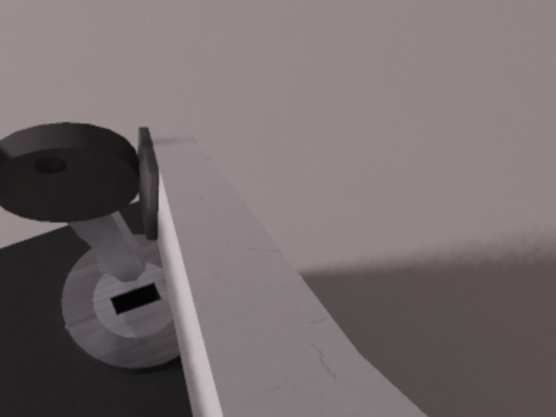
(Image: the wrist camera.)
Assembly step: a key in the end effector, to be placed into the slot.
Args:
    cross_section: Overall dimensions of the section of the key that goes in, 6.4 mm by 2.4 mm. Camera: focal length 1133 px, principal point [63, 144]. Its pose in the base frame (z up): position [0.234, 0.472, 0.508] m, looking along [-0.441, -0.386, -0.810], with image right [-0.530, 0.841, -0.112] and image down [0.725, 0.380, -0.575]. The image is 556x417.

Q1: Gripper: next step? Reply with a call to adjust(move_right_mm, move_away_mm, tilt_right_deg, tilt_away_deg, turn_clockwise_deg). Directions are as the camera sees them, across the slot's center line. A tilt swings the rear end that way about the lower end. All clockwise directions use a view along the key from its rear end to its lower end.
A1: adjust(0.5, -2.6, 12, 3, -18)

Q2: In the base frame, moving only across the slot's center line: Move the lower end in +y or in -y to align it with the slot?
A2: +y

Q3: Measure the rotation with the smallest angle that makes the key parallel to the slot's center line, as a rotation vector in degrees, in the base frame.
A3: [-8, -10, 0]

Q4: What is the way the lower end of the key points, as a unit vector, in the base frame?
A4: [-0.17, 0.14, -0.98]

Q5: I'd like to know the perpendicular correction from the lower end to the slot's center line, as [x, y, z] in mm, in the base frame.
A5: [1.8, 2.0, 0.0]

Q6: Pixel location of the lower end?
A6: [128, 273]

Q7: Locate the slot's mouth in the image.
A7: [135, 298]

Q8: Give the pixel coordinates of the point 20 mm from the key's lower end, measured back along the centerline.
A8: [88, 211]

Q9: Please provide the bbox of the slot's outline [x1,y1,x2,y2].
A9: [109, 282, 161, 315]

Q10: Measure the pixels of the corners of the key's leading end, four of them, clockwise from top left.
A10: [122, 267], [134, 265], [135, 280], [122, 282]

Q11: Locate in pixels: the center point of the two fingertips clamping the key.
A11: [63, 157]

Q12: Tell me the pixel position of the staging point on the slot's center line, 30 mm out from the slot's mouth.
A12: [120, 185]

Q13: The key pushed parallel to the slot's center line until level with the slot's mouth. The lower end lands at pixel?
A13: [130, 283]
